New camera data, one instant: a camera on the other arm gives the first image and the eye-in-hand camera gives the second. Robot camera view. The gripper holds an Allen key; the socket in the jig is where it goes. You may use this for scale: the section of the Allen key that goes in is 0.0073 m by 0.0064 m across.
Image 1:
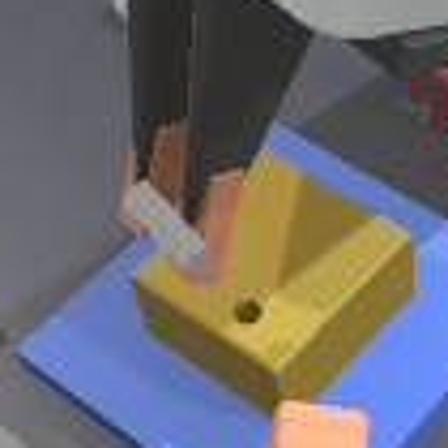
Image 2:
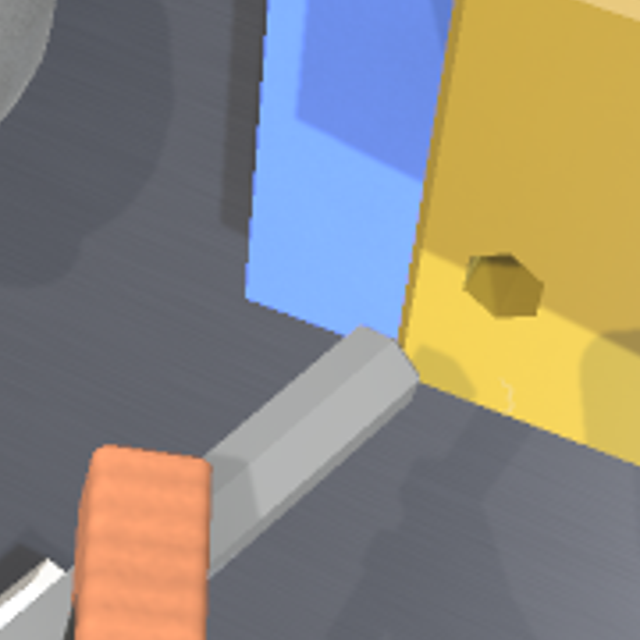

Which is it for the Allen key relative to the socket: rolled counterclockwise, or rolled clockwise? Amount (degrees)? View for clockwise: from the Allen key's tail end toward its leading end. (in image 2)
Clockwise, 10°
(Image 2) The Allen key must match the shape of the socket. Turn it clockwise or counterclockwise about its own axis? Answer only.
Counterclockwise
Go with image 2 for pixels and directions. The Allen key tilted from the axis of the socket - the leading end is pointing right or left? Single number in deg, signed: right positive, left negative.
+18
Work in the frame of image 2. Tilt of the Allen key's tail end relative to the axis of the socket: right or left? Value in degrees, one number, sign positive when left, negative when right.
+18
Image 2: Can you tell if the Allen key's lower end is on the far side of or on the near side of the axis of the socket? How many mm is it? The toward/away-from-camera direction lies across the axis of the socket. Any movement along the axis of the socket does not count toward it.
Near side, 3.6 mm
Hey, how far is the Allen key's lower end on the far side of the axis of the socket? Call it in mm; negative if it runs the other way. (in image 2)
-3.6
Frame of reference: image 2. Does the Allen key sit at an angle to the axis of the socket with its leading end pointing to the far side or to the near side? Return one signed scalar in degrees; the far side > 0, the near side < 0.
-13
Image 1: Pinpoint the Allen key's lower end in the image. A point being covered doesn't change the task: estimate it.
(209, 272)
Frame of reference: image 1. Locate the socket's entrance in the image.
(247, 312)
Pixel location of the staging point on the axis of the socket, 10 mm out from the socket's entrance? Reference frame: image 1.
(241, 286)
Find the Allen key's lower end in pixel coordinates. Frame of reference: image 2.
(389, 359)
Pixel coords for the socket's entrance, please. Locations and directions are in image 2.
(503, 286)
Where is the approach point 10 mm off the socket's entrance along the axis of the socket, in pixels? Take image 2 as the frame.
(462, 364)
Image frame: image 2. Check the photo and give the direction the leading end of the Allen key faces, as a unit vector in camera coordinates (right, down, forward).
[0.72, -0.59, 0.38]
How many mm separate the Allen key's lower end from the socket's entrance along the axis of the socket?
16.3 mm
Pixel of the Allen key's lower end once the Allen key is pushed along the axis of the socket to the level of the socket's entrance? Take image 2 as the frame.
(462, 230)
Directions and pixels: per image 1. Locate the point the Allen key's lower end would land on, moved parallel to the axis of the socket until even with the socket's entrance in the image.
(220, 315)
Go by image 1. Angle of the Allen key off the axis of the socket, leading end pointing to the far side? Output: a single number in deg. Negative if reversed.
+19
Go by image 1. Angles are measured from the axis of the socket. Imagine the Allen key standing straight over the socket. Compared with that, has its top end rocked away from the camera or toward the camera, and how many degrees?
Toward the camera, 19 degrees.
